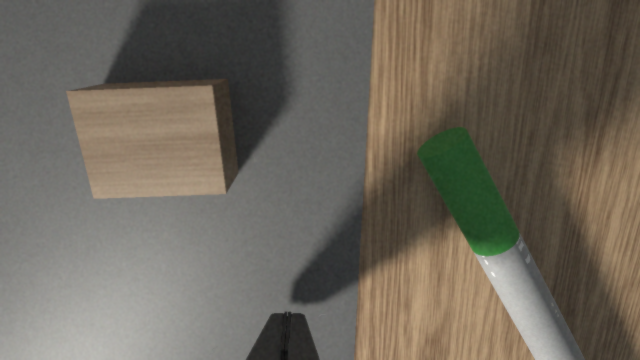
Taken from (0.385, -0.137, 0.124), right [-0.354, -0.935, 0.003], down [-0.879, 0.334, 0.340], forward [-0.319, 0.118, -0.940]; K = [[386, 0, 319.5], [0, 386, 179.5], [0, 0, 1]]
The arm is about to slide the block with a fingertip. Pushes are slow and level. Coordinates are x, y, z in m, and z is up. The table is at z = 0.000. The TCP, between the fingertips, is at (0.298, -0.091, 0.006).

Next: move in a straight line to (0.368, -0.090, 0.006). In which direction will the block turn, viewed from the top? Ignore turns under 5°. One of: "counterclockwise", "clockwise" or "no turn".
counterclockwise

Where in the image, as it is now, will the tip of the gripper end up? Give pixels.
(199, 150)

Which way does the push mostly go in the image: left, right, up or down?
up

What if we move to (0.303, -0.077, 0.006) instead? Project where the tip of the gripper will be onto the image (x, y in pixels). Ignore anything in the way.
(247, 319)

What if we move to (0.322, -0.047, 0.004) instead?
(152, 302)
